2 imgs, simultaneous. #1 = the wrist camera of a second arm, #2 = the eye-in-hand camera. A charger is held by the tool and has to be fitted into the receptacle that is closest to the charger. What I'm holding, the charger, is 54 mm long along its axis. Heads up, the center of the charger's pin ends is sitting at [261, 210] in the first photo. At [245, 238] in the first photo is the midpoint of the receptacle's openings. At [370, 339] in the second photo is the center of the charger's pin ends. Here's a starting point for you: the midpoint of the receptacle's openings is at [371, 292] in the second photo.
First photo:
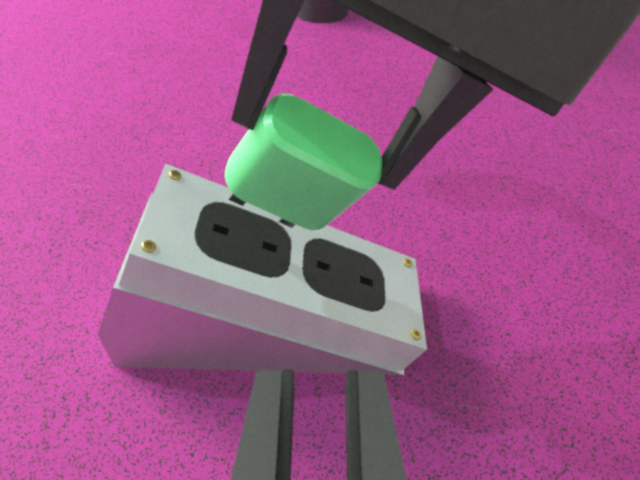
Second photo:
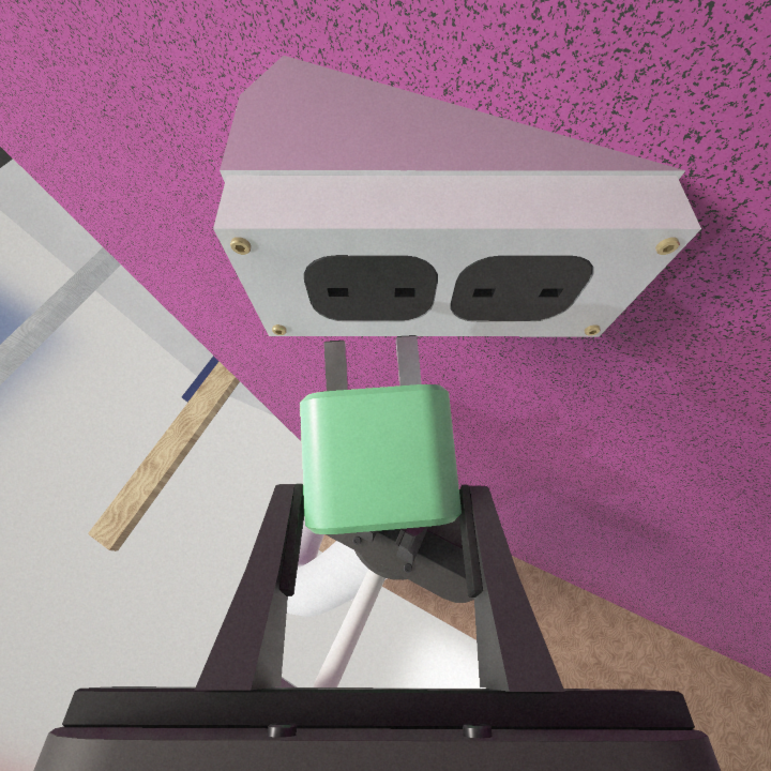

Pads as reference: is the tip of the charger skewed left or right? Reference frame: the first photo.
Left

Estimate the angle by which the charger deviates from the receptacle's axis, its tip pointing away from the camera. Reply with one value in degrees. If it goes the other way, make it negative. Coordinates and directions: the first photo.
+14

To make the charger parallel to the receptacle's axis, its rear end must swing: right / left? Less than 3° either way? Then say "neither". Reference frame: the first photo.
Left

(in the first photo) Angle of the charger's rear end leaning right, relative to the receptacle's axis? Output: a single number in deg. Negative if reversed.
+8
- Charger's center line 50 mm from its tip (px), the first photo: [322, 145]
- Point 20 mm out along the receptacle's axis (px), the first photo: [263, 207]
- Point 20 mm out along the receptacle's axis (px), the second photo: [370, 345]
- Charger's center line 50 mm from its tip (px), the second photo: [382, 507]
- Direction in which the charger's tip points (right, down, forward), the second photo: [-0.08, -0.98, 0.17]
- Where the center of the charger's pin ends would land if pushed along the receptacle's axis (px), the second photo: [371, 292]
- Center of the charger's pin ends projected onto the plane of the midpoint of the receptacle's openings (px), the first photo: [245, 238]
